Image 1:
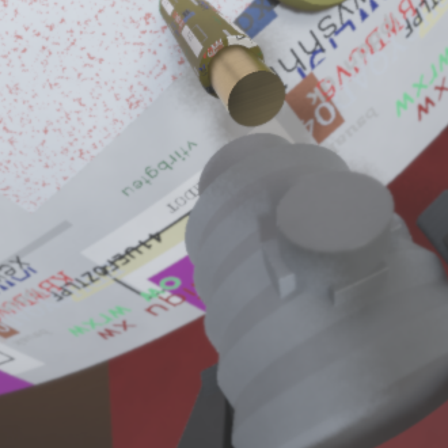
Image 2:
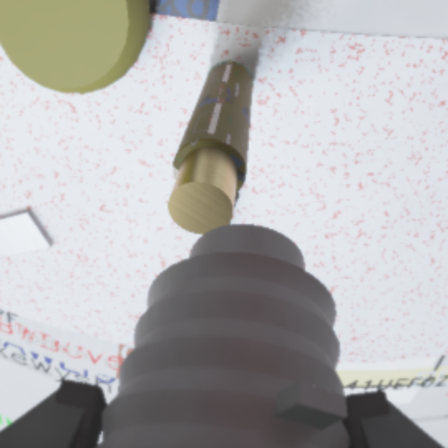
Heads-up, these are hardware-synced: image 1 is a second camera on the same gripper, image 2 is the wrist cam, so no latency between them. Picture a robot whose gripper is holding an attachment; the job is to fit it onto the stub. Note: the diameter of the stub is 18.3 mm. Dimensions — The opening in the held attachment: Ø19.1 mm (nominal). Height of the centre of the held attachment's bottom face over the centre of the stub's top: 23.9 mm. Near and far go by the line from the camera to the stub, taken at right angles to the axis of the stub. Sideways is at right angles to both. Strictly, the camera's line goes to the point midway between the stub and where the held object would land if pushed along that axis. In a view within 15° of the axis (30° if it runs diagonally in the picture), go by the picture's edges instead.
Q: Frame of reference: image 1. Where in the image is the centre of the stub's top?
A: (257, 99)
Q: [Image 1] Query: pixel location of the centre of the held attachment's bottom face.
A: (250, 180)
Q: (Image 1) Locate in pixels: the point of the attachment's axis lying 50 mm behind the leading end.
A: (340, 342)
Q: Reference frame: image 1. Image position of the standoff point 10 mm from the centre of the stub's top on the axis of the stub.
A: (270, 115)
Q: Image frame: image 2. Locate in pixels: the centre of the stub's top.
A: (200, 209)
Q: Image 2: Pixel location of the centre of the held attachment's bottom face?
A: (246, 264)
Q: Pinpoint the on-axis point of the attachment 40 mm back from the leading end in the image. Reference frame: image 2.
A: (229, 400)
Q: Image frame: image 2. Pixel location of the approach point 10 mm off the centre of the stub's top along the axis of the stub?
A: (195, 228)
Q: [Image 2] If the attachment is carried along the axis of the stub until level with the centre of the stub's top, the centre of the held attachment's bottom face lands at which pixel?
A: (249, 213)
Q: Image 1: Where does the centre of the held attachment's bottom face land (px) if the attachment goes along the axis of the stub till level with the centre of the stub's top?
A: (224, 132)
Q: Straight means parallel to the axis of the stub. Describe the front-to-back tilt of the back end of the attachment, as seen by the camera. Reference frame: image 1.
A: Leaning toward the camera
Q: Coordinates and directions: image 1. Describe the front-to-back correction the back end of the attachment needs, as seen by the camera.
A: Leaning away from the camera
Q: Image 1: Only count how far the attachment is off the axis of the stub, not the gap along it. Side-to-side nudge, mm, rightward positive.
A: 13.2 mm
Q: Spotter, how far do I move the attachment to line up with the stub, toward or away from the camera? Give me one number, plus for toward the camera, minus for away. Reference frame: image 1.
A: +3.1 mm
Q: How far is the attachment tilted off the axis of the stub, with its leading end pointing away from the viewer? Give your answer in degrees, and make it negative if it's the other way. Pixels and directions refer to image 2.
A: -4
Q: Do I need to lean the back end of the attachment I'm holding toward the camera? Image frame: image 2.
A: Yes.
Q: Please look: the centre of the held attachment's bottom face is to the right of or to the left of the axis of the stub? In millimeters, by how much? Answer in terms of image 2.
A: Right, 13.5 mm
